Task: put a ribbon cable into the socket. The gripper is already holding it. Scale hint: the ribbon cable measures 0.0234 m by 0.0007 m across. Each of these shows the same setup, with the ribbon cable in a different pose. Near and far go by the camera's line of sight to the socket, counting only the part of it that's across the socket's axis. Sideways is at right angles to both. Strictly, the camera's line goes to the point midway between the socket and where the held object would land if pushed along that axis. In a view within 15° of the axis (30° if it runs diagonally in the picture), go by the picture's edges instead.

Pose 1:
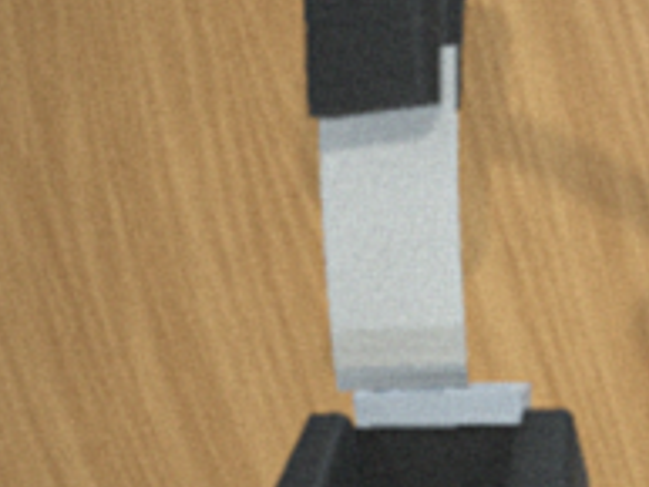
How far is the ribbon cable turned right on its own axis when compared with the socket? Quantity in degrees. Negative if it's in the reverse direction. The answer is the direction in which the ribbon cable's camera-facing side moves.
0.0

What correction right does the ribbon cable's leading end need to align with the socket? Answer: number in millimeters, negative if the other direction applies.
6

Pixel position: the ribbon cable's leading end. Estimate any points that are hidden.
[401, 389]

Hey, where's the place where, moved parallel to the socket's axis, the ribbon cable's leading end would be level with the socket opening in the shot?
[401, 390]

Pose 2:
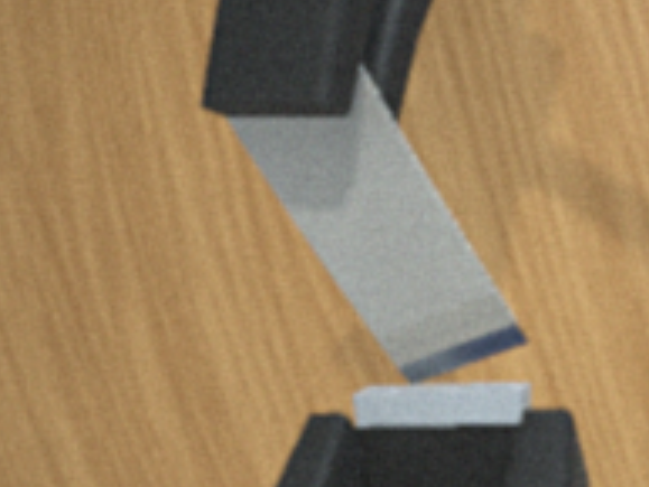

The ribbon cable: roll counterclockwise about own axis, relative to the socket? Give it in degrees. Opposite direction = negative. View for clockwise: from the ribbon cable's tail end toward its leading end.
-7.8

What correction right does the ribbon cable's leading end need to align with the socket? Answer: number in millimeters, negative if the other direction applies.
-5

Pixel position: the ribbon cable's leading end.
[467, 364]

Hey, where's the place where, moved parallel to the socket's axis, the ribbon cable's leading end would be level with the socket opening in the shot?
[469, 387]

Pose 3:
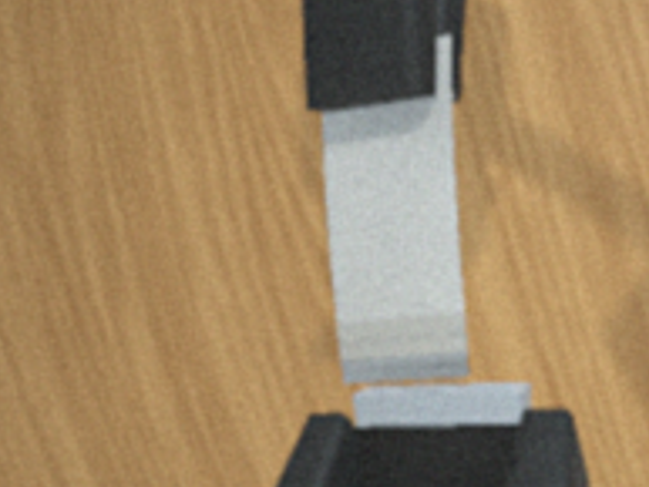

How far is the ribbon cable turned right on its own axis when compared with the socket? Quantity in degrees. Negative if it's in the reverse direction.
-5.7

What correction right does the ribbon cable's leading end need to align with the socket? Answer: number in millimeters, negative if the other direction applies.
6

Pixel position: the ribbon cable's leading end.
[405, 379]

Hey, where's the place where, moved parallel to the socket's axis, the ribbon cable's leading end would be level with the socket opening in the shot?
[406, 389]

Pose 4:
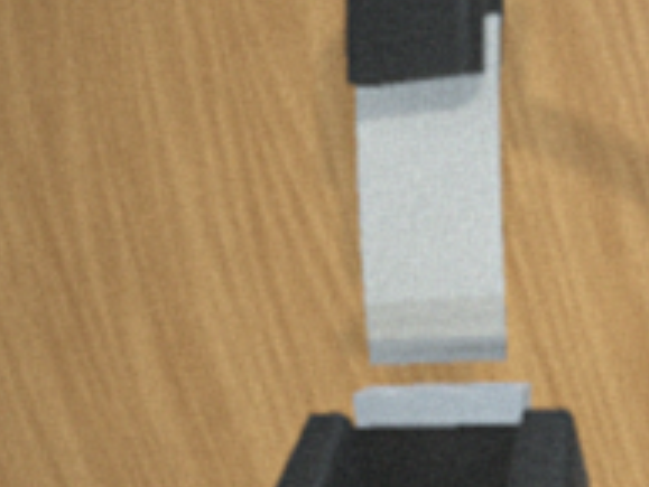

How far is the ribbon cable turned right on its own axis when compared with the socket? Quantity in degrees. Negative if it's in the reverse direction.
0.0

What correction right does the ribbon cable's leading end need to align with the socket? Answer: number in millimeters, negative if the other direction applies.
0

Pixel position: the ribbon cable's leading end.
[437, 362]

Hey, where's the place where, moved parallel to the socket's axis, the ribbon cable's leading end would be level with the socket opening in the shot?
[439, 388]

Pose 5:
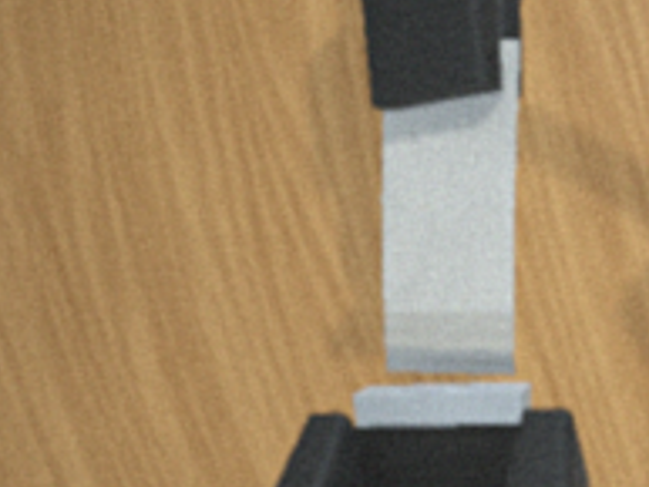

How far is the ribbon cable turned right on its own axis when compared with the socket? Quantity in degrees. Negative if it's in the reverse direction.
-5.5

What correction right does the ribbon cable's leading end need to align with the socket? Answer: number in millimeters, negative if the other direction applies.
-2

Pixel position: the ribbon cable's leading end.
[449, 372]

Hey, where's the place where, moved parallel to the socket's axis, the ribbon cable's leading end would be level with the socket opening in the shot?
[449, 381]

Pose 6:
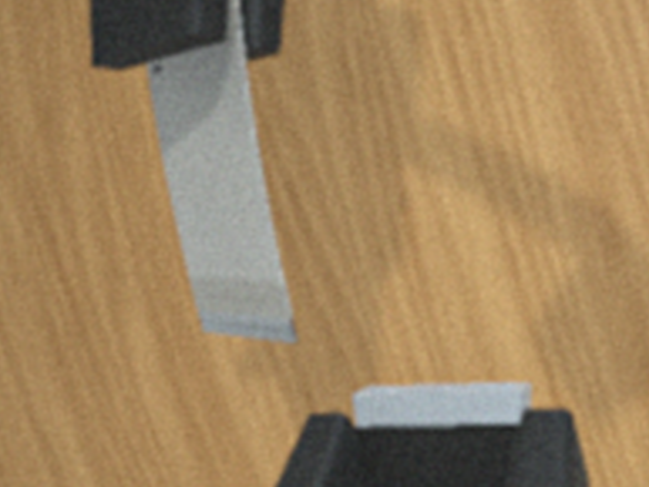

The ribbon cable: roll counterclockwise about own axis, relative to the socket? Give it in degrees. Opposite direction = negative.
-16.9

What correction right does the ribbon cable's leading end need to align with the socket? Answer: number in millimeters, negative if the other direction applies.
30

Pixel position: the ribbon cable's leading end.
[248, 336]

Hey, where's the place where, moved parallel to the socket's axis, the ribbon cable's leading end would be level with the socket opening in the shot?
[257, 408]

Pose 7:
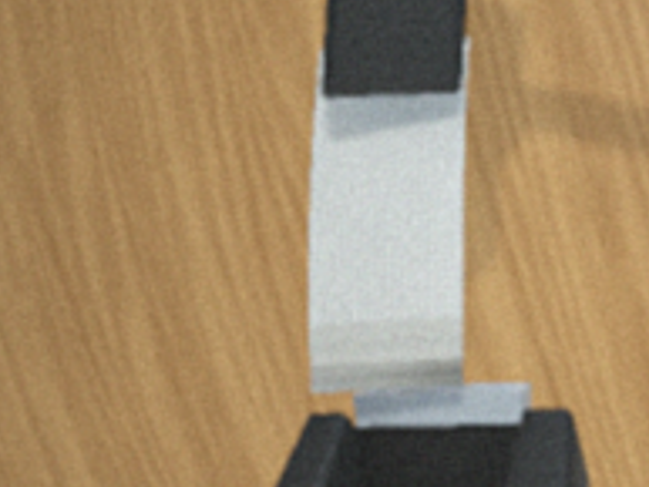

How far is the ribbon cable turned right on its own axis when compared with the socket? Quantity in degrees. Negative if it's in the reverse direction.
12.8

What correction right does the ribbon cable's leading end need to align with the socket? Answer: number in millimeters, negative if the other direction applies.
8

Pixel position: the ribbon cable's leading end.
[386, 389]

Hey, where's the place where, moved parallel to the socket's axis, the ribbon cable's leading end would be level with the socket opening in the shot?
[388, 406]
